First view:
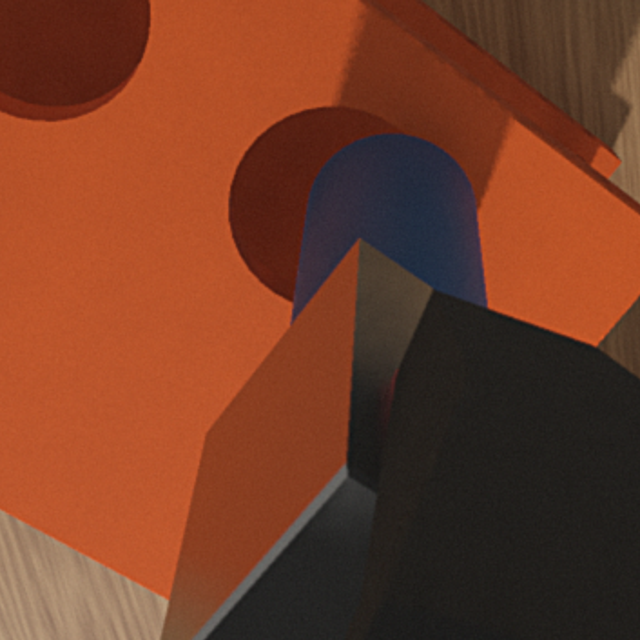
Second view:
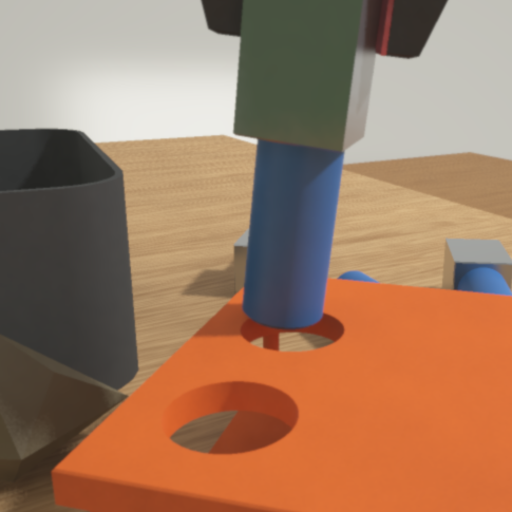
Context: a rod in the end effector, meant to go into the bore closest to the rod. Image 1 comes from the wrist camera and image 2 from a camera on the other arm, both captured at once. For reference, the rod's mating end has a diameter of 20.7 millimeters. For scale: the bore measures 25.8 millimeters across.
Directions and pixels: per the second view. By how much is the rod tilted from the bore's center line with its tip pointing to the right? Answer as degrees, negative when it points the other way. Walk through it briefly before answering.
Tip at (282, 313)
50 mm back along its center line: (304, 117)
If it were straight, that would be at (280, 115)
The difference has a component of 23.3 px to the right
At about 4.31 px/mm, that's 23.3 / 4.31 = 5.4 mm
Its tail end leans asin(5.4 / 50) = 6° that way, so its tip points to the left
=> -6
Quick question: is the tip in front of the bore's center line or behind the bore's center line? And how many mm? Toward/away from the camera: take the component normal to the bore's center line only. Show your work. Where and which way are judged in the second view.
The second view: tip at (282, 313), bore at (292, 328)
The first view: tip at (392, 212), bore at (333, 212)
Let g be the gap along the axis, d the offset away from the second view's camera, and s the offset to the right in the second view
s ≈ -2.6 mm
In the second view it looks 3.8 mm out along the axis: 0.91 g + 0.41 d = 3.8
In the first view it looks 7.1 mm across the axis (right is positive): 0.92 d - 0.38 s = 7.1
Solving: g = 1.2 mm, d = 6.6 mm
=> Behind, 6.6 mm
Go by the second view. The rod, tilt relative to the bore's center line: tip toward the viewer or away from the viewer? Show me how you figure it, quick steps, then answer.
If it were straight, the rod would be seen about 67° from end-on
It's seen about 65° from end-on
Its tail end leans 67 - 65 = 2° toward the viewer, so its tip points away from the viewer
=> Away
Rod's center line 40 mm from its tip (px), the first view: (389, 378)
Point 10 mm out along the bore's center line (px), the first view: (335, 239)
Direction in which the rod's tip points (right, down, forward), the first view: [0.00, -0.57, 0.82]
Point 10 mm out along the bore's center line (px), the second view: (292, 290)
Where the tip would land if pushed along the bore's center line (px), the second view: (282, 318)
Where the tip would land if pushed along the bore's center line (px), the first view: (391, 209)
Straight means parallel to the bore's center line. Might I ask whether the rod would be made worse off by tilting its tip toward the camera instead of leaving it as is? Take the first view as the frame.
Yes
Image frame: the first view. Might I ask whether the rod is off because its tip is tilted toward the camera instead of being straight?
Yes
